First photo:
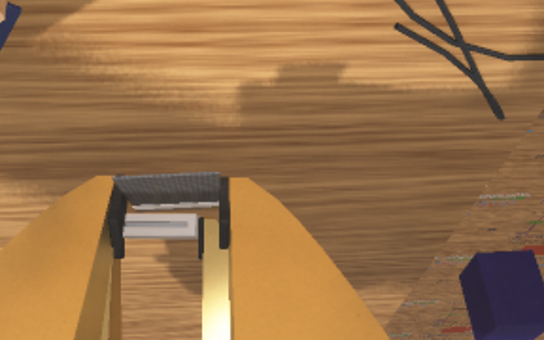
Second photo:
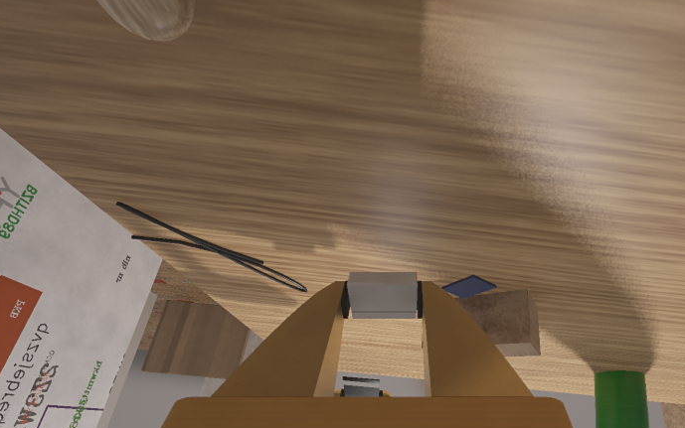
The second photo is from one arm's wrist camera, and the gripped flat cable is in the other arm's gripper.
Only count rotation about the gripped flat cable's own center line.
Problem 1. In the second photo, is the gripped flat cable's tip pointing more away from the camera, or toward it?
toward

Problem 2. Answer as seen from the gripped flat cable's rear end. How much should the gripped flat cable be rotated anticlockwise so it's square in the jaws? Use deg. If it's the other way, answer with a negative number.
-3
